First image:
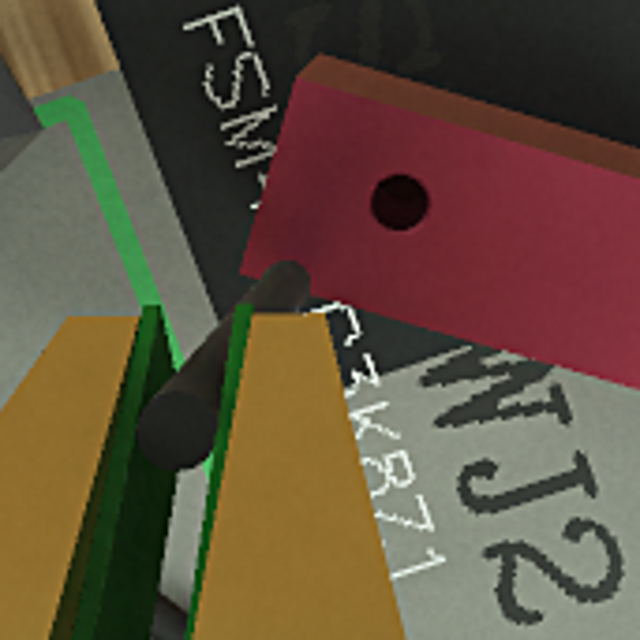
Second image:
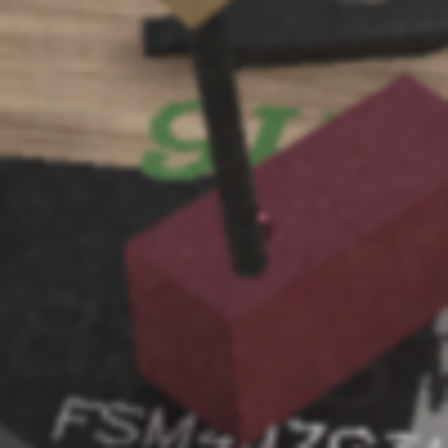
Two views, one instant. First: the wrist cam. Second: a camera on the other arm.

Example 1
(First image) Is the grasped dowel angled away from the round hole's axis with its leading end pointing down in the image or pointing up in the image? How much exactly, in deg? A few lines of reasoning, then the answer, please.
Leading end at (286, 284)
50 mm back along its center line: (183, 423)
If it were straight, that would be at (178, 518)
The difference has a component of 92.6 px up in the image
At about 17.4 px/mm, that's 92.6 / 17.4 = 5.3 mm
Its back end leans asin(5.3 / 50) = 6° that way, so its leading end points down in the image
Answer: down, 6°

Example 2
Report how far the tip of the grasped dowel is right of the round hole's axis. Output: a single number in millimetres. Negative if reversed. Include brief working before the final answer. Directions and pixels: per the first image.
Leading end at (286, 284), round hole at (399, 203)
Gap along the axis ≈ 4.4 mm
Pushed straight in, it lands at (292, 271)
Its miss has a component of 107.2 px left
Scale that way ≈ 11.0 px/mm
Offset = 107.2 / 11.0 = 9.7 mm
Answer: -9.7

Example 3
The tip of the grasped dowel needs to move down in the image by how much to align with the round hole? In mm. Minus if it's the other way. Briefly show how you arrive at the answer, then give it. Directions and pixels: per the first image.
Leading end at (286, 284), round hole at (399, 203)
Gap along the axis ≈ 4.4 mm
Pushed straight in, it lands at (292, 271)
Its miss has a component of 67.8 px down in the image
Scale that way ≈ 10.7 px/mm
Offset = 67.8 / 10.7 = 6.3 mm
Answer: -6.3

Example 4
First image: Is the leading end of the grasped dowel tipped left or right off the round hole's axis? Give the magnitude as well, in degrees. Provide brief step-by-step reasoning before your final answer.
Leading end at (286, 284)
50 mm back along its center line: (183, 423)
If it were straight, that would be at (178, 518)
The difference has a component of 6.8 px right
At about 18.29 px/mm, that's 6.8 / 18.29 = 0.4 mm
Its back end leans asin(0.4 / 50) = 0° that way
Answer: 0°
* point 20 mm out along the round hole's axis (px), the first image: (387, 256)
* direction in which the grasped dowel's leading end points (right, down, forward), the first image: [-0.01, -0.03, 1.00]
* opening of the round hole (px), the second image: (249, 229)
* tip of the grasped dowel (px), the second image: (250, 266)
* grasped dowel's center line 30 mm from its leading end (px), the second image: (210, 49)
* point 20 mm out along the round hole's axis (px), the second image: (239, 96)
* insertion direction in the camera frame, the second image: [0.00, 0.78, 0.63]
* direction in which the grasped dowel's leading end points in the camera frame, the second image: [0.09, 0.81, 0.58]
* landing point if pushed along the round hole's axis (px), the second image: (252, 295)
